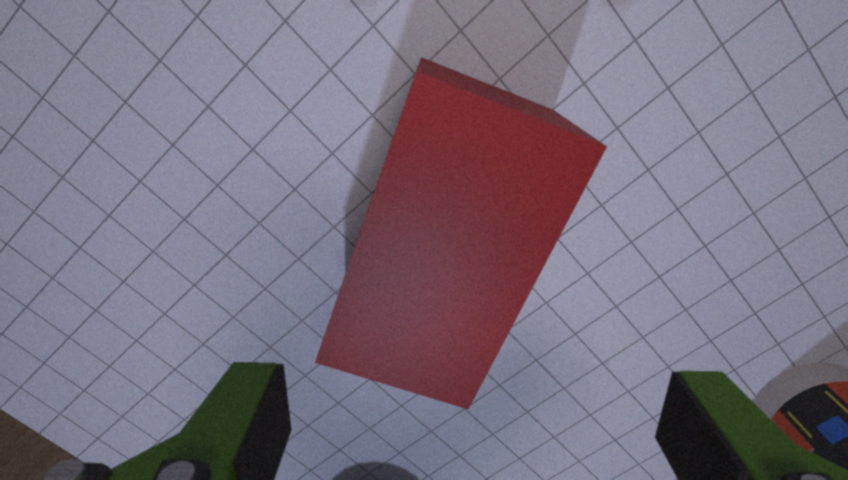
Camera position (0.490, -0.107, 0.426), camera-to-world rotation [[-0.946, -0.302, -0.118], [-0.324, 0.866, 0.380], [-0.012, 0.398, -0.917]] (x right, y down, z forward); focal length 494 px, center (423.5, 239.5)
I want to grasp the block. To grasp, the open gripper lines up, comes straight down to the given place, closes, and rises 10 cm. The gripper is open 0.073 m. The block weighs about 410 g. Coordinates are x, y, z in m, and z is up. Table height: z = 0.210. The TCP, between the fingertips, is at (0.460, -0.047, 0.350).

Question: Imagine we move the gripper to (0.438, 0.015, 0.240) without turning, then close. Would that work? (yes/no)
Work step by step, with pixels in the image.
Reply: Open fingertips: (368, 344) and (530, 347)
Their height above the table: 0.030 m
Way in: clear.
The fingers overlap it by 0.040 m from their tips.
They meet a corner or a slope.
That's too steep for friction to hold.
Answer: no

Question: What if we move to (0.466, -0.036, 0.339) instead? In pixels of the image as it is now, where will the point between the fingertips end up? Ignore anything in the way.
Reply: (425, 396)

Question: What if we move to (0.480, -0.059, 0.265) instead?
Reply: (411, 184)

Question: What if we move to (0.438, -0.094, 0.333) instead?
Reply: (658, 187)
